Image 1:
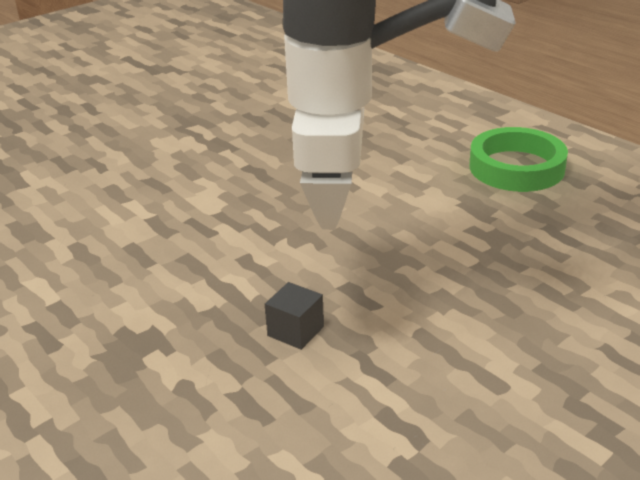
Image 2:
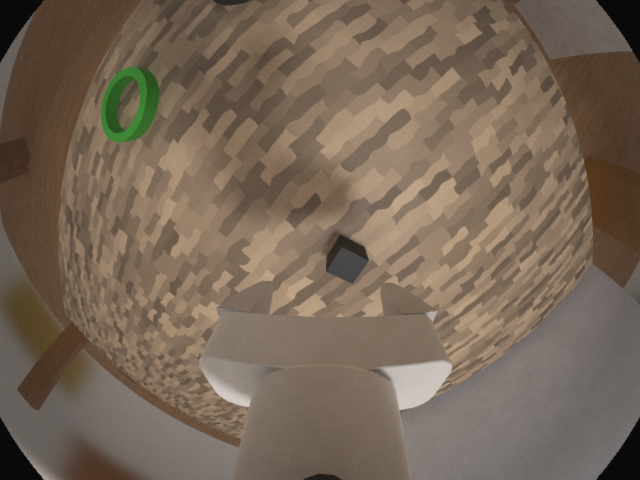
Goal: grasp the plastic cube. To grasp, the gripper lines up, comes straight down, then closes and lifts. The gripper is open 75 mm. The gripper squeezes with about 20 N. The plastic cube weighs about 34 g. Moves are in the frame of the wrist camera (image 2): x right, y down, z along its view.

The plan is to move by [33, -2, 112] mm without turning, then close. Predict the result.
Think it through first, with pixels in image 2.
Open fingertips: [320, 265] and [383, 265]
Their height above the table: 9 mm
Way in: clear.
The fingers overlap it by 24 mm from their tips.
Width at the pads: 37 mm
Once gripped, the pads press on it about 10° from head-on.
Weight: about 34 g
Center of mass: [346, 258], 14 mm horizontally from the middle of where it's gripped
The pads can hold that.
Answer: It's held firmly, and lifts cleanly.
